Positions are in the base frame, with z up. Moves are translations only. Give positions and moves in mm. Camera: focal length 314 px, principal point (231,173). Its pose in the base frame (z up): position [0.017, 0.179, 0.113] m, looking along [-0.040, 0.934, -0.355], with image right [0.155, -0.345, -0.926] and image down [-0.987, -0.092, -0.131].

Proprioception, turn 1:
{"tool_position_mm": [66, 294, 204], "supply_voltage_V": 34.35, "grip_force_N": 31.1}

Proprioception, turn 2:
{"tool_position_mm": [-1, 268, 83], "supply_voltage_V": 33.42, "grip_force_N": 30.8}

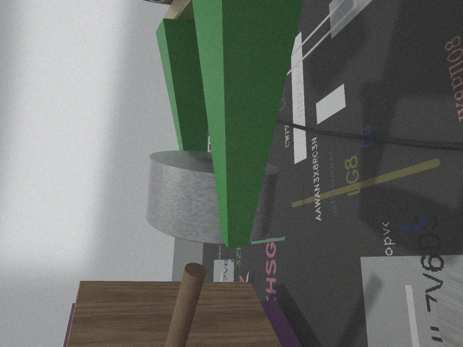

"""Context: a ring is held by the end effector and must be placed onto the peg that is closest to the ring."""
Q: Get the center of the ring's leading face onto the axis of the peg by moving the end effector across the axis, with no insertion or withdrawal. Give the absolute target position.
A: [-1, 268, 83]

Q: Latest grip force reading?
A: 30.8 N

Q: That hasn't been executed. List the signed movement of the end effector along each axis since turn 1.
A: [-67, -26, -121]
